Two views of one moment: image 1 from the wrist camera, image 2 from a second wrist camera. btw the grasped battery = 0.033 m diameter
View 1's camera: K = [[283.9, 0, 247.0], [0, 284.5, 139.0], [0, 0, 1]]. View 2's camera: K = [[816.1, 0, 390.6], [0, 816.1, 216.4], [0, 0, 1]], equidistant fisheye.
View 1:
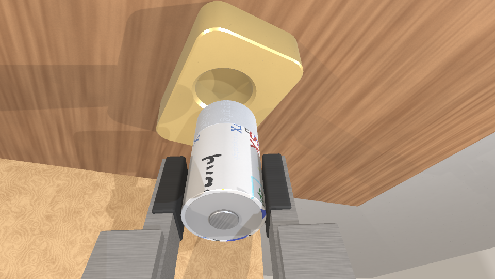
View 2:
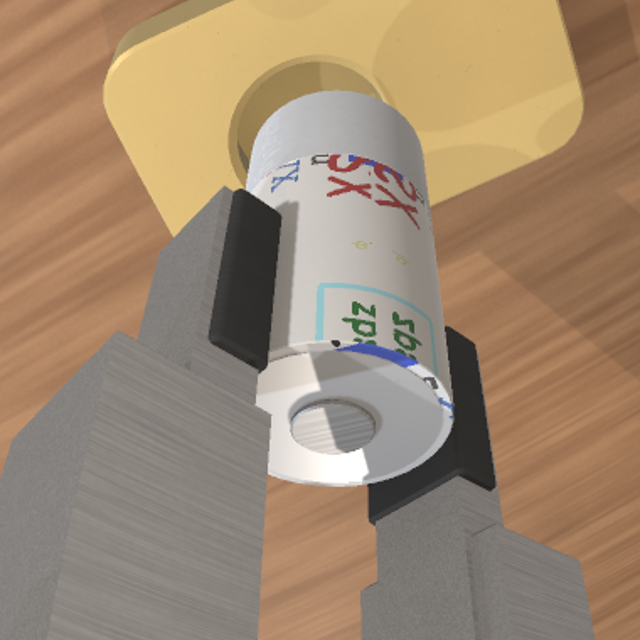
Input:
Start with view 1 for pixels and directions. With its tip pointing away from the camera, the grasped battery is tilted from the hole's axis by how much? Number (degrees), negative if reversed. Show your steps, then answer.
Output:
If it were straight, the grasped battery would be seen about 52° from end-on
It's seen about 36° from end-on
Its back end leans 52 - 36 = 16° towards the camera, so its tip points away from the camera
Final answer: 16

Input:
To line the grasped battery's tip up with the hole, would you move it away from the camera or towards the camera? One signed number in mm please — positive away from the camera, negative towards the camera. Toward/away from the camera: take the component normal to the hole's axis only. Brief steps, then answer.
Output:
View 1: tip at [226, 125], hole at [224, 93]
View 2: tip at [337, 164], hole at [315, 139]
Let g be the gap along the axis, d the offset away from view 1's camera, and s the offset to the right in view 1
s ≈ 1.4 mm
In view 1 it looks 17.8 mm out along the axis: 0.72 g + 0.7 d = 17.8
In view 2 it looks 2.0 mm across the axis (right is positive): 0.9 d - 0.44 s = 2.0
Solving: g = 21.9 mm, d = 2.9 mm
Final answer: -2.9

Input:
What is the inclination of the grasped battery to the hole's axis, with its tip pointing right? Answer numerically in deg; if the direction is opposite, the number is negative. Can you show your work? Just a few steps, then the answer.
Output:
Tip at [226, 125]
50 mm back along its center line: [224, 196]
If it were straight, that would be at [227, 213]
The difference has a component of 2.5 px left
At about 2.31 px/mm, that's 2.5 / 2.31 = 1.1 mm
Its back end leans asin(1.1 / 50) = 1° that way, so its tip points right
Final answer: 1
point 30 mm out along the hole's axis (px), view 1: [224, 134]
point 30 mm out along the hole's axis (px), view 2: [339, 196]
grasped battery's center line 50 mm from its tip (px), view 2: [333, 363]
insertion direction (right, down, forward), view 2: [-0.23, -0.43, 0.87]
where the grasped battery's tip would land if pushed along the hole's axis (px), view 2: [320, 126]
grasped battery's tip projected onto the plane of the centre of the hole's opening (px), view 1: [226, 96]

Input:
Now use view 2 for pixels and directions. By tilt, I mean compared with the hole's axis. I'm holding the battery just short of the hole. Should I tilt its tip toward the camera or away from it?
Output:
Away from the camera.

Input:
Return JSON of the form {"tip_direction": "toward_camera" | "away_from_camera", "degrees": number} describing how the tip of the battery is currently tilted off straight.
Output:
{"tip_direction": "toward_camera", "degrees": 8}

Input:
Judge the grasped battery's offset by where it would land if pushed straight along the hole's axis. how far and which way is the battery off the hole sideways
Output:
2.0 mm right

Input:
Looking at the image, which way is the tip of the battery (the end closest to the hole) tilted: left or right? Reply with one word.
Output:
right

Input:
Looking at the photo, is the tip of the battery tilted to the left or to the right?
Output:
To the right.
